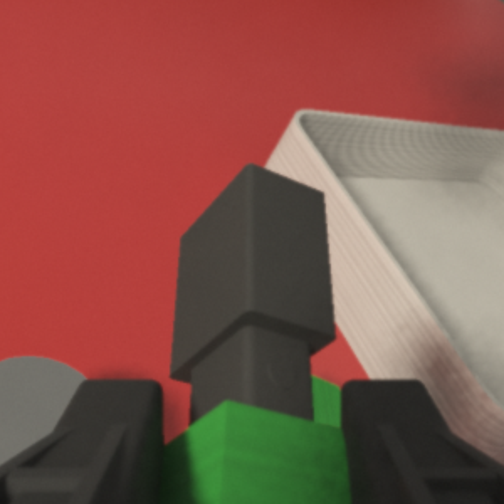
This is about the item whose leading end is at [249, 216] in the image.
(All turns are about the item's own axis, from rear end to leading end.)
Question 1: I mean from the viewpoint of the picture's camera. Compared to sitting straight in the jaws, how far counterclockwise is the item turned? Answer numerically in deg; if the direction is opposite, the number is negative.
-31
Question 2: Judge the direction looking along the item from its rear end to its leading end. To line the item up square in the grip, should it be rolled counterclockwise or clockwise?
counterclockwise
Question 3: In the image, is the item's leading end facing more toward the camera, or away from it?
away
